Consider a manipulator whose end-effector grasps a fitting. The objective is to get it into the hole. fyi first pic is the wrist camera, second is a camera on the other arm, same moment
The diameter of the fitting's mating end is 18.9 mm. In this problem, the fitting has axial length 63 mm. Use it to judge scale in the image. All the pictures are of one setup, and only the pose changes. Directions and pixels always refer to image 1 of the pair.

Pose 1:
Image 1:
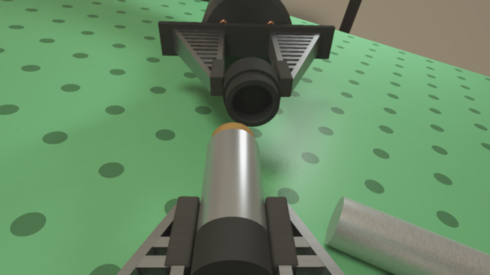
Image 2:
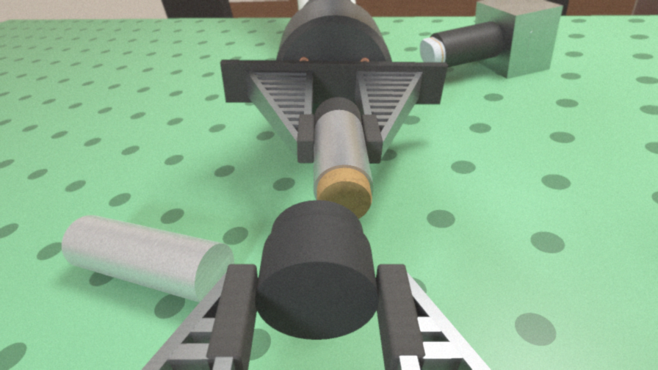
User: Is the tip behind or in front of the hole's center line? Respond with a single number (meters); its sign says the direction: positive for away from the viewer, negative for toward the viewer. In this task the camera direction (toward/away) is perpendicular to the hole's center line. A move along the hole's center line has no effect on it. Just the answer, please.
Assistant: +0.0046

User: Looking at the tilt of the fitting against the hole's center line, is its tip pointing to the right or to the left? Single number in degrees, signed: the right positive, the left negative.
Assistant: 0

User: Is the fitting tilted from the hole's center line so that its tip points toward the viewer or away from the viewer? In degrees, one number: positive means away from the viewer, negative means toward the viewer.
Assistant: 0
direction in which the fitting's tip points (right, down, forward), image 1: [-0.02, -0.60, 0.80]
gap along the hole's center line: 0.0218 m

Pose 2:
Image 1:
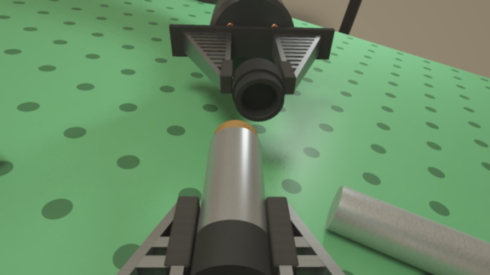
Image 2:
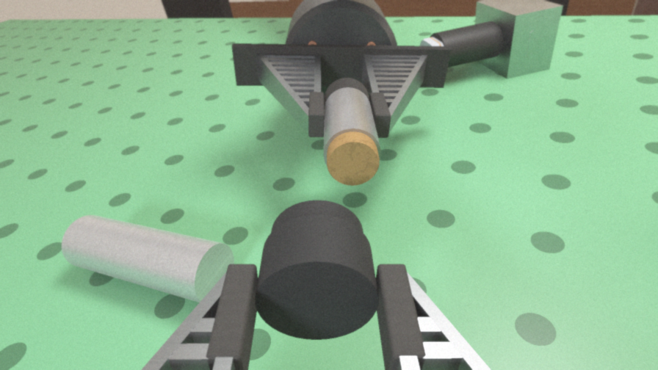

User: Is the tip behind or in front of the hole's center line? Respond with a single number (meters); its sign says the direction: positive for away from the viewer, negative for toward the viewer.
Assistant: -0.0028

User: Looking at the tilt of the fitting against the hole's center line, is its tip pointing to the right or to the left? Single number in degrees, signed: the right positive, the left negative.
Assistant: +1

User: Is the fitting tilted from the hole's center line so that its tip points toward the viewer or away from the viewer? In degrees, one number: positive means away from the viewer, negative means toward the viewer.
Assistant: -2
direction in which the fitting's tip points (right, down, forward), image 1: [0.00, -0.63, 0.78]
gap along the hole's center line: 0.0352 m
